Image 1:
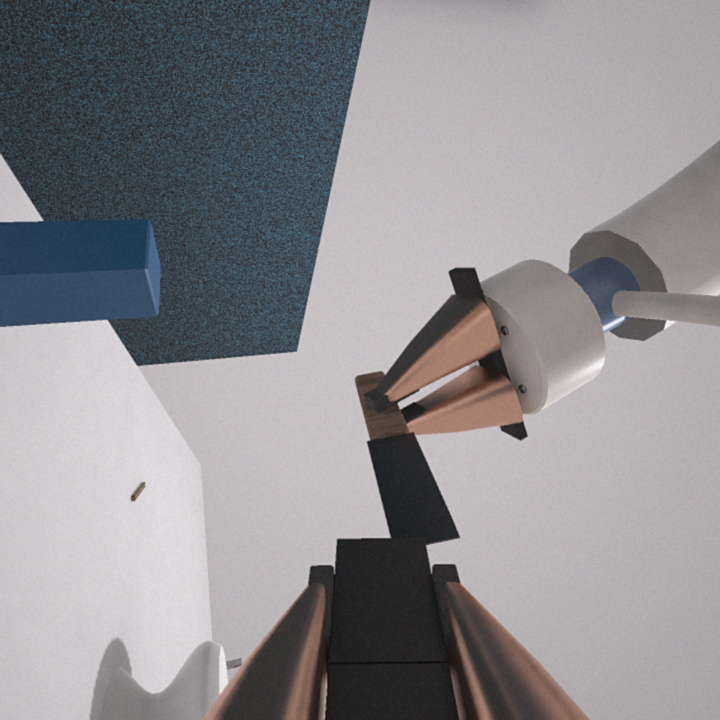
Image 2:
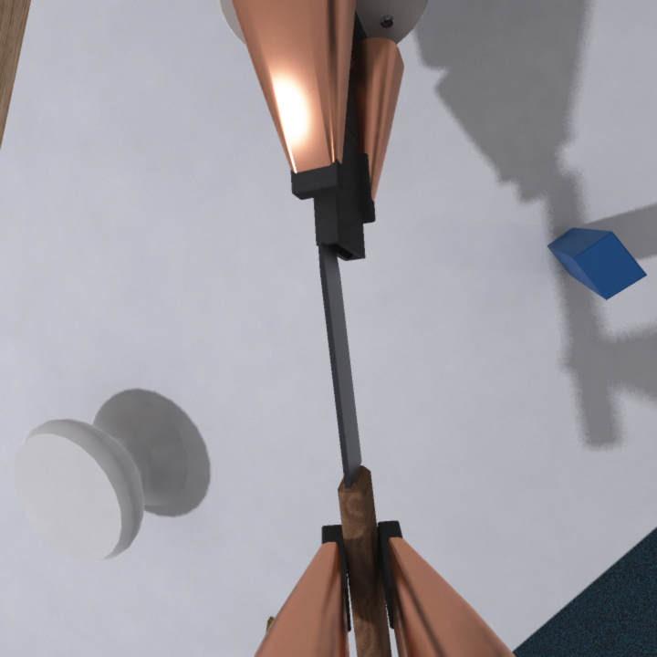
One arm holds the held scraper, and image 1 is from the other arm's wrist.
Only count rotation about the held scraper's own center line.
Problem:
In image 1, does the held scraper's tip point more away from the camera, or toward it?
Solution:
toward
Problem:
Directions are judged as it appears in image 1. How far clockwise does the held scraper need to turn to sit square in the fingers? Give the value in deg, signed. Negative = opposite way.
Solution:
-12
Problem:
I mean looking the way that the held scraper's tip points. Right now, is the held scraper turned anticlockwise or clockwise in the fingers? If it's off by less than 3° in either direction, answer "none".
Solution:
anticlockwise
